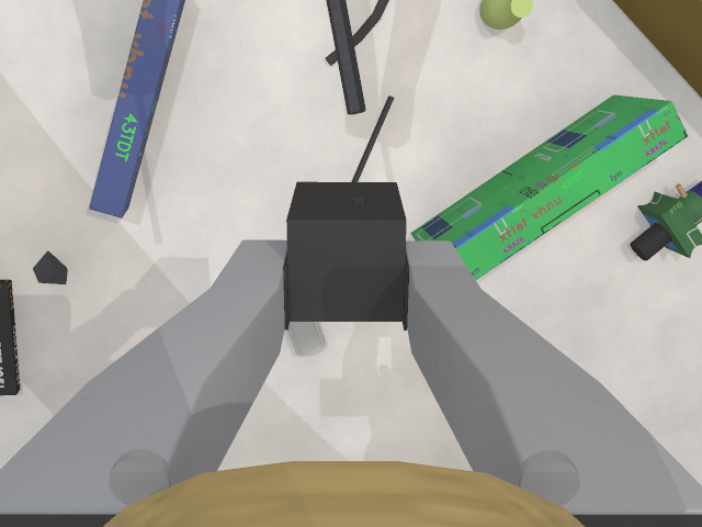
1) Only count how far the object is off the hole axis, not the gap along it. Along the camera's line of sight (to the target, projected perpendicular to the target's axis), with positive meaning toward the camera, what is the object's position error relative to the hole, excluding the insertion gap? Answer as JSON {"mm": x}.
{"mm": 14.4}
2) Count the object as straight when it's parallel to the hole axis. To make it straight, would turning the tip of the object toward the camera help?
No
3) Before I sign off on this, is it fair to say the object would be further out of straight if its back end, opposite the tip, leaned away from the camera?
Yes
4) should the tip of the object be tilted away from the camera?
yes
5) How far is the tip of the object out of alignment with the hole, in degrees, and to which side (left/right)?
11 degrees, right
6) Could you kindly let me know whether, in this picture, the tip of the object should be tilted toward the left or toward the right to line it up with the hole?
The tip should be tilted toward the left.
